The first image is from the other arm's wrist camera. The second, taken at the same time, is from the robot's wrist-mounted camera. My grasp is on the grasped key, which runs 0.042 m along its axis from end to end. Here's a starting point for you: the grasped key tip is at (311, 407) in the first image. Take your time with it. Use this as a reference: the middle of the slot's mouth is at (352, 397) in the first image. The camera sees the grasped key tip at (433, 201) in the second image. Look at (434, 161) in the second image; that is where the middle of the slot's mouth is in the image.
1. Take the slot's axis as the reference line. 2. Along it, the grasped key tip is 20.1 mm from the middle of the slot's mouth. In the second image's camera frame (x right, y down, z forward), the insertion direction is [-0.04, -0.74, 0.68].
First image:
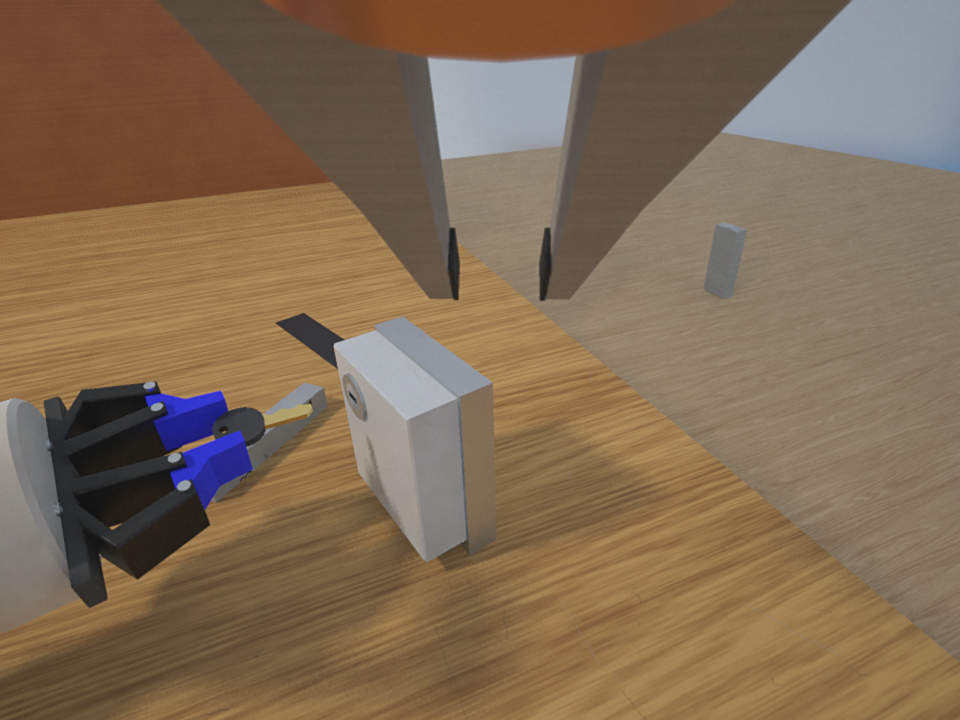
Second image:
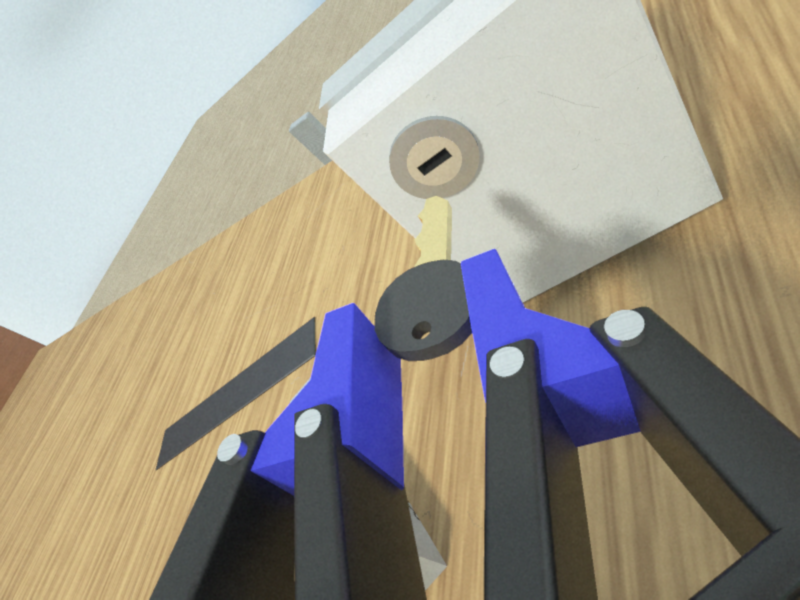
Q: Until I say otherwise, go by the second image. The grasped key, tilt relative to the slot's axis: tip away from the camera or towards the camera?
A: Towards

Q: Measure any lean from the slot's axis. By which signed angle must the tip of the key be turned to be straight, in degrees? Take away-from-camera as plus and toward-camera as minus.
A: +3°

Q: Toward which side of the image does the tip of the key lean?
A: Right

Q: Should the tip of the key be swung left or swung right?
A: It should be swung left.

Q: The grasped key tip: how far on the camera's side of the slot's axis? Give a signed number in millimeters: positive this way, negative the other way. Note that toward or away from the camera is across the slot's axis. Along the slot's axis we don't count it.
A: 2.3

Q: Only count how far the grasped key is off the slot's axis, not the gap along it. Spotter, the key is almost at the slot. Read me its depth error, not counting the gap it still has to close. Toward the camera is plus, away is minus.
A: +2.3 mm

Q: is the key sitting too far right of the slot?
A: no

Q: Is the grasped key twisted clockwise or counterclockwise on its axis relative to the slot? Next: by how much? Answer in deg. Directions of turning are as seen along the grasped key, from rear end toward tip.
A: 12° clockwise

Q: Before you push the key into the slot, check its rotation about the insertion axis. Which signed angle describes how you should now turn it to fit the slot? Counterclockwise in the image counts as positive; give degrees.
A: +12°
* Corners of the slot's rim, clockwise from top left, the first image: (348, 390), (356, 398), (357, 404), (349, 395)
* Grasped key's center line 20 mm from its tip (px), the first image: (267, 420)
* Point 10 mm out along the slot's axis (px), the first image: (333, 404)
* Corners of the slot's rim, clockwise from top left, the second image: (416, 167), (444, 147), (452, 156), (424, 176)
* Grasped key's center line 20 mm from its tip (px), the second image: (429, 264)
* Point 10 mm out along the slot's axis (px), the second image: (437, 183)
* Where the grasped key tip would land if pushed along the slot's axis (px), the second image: (427, 155)
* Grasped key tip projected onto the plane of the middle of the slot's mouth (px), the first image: (351, 392)
